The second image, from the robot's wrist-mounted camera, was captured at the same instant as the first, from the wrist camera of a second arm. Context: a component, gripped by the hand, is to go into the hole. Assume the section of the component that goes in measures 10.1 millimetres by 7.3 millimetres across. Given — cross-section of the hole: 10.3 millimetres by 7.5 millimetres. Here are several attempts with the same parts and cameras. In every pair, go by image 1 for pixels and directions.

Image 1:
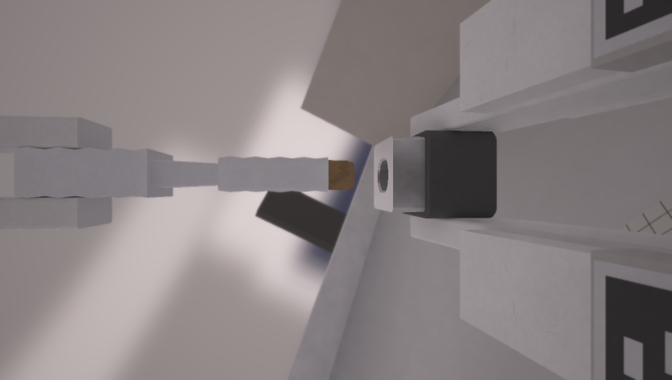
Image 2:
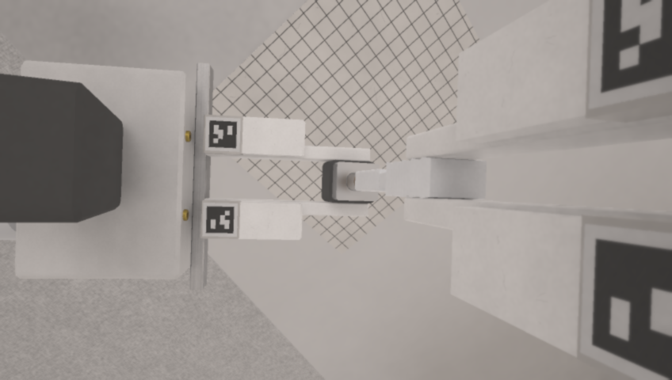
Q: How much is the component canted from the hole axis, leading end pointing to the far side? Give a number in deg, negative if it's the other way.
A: 0.0
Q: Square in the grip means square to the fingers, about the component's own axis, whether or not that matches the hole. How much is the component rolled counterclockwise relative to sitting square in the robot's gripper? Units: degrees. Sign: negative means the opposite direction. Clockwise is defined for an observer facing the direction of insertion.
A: 0.0
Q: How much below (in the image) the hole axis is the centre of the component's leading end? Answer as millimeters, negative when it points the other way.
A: 0.0
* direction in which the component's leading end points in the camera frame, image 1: [0.99, 0.00, 0.11]

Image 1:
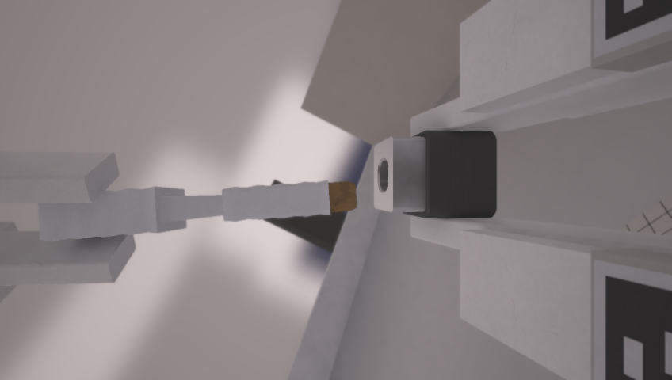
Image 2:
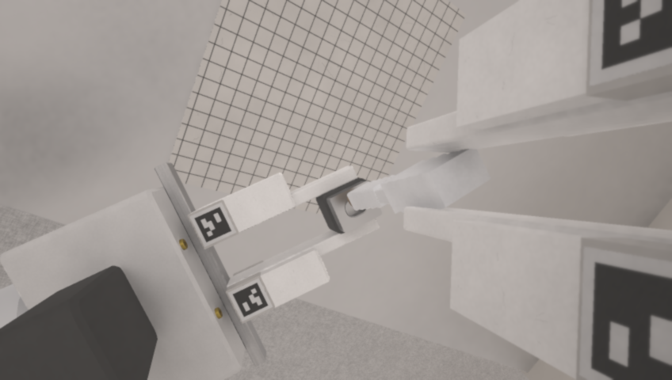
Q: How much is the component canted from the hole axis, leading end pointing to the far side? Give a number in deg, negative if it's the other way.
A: -5.3
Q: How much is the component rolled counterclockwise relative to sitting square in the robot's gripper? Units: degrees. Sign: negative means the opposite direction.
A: 28.8
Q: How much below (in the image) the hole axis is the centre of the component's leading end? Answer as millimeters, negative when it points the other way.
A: 5.0
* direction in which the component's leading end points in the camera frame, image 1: [1.00, -0.07, 0.02]

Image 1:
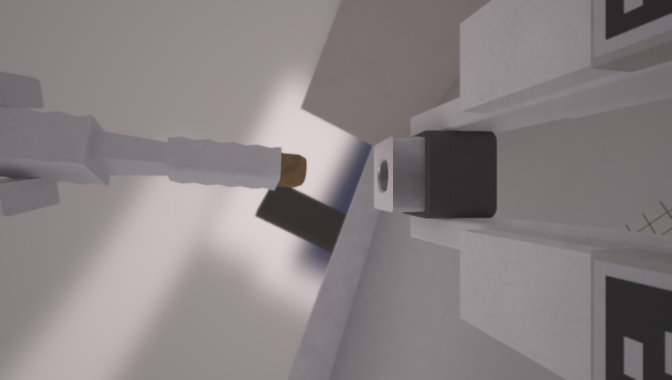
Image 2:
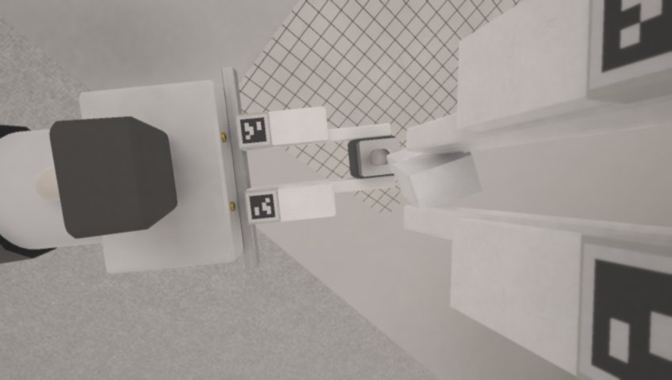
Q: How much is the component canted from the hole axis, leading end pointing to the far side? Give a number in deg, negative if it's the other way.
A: 9.3
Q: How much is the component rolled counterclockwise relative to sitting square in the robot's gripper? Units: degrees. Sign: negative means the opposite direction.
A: 21.5
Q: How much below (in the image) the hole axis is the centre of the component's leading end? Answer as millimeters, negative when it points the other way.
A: -0.8
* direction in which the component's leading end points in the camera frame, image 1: [0.96, 0.08, 0.27]

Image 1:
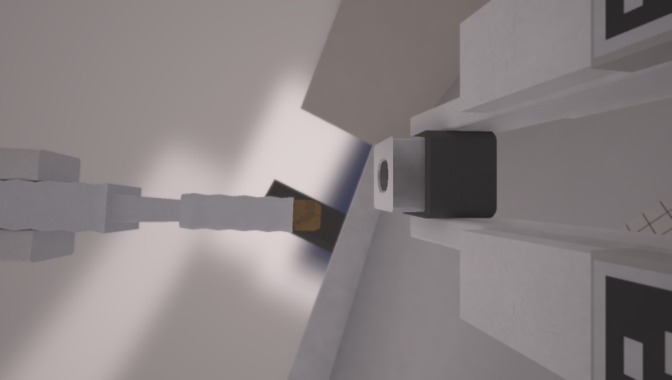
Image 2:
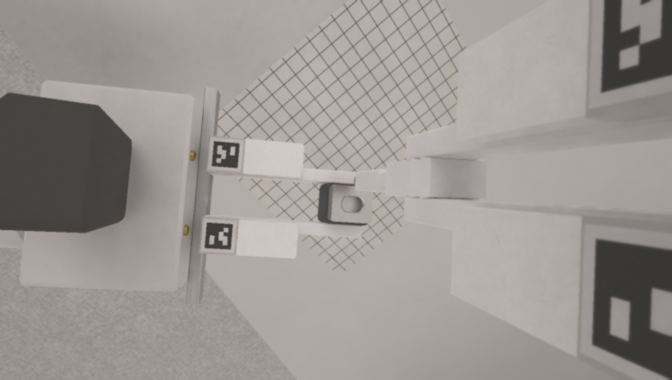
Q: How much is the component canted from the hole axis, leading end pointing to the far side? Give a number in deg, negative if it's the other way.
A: -0.4
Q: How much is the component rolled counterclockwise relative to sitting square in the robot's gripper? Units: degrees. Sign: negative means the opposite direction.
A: 0.0
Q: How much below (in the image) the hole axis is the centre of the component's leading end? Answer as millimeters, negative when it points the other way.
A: 9.9
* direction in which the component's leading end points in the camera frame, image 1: [0.99, 0.05, 0.10]

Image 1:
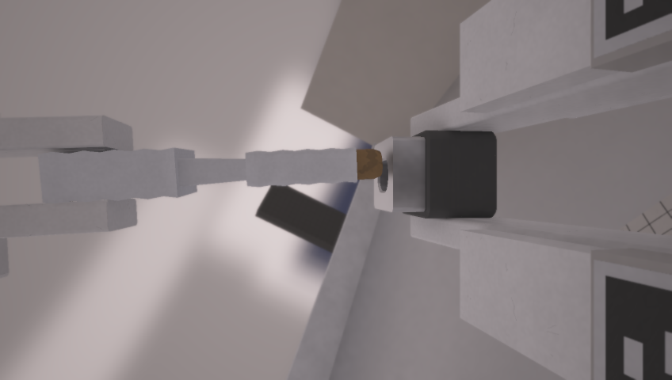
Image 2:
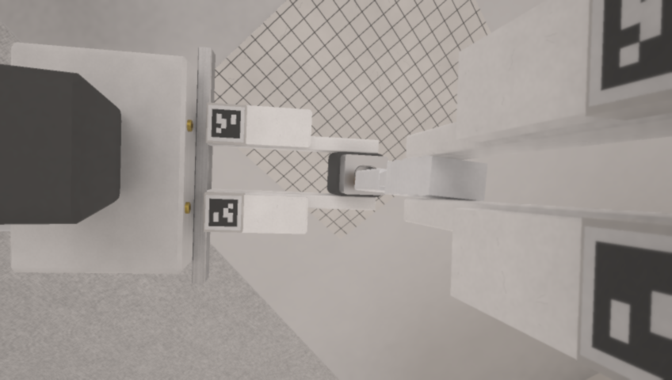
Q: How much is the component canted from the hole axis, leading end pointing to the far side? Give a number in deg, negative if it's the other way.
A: 0.9
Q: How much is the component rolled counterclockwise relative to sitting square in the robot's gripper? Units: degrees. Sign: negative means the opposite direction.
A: -3.9
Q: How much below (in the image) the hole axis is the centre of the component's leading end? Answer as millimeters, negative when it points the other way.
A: -3.0
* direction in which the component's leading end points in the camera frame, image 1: [0.99, -0.05, 0.12]
